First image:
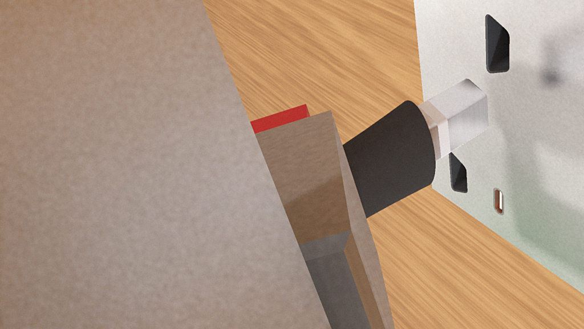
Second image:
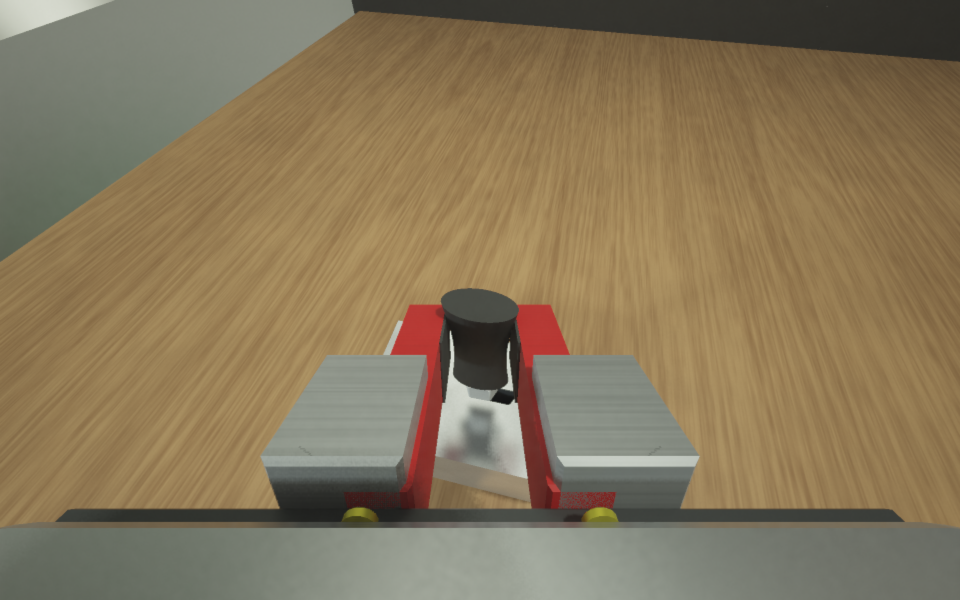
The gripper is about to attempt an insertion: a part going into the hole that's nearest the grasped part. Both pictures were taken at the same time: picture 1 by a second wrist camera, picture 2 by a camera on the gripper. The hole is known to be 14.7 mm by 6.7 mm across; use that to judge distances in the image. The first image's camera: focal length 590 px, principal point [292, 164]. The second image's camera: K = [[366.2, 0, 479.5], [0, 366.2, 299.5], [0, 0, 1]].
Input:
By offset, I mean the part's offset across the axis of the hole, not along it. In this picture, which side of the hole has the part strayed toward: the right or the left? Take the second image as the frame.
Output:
It has strayed toward the left.

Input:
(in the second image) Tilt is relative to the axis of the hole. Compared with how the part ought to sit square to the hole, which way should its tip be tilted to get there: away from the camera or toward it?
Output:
Toward it

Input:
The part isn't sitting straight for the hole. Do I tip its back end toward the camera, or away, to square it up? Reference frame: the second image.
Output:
Away

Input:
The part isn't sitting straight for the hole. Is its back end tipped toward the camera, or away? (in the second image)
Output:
Toward

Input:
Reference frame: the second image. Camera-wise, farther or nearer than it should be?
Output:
Nearer

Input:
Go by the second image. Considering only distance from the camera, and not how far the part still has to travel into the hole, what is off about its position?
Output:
It is too close to the camera

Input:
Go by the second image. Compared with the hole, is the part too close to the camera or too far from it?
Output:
Too close

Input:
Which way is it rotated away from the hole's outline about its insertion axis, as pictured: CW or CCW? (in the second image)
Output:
CCW
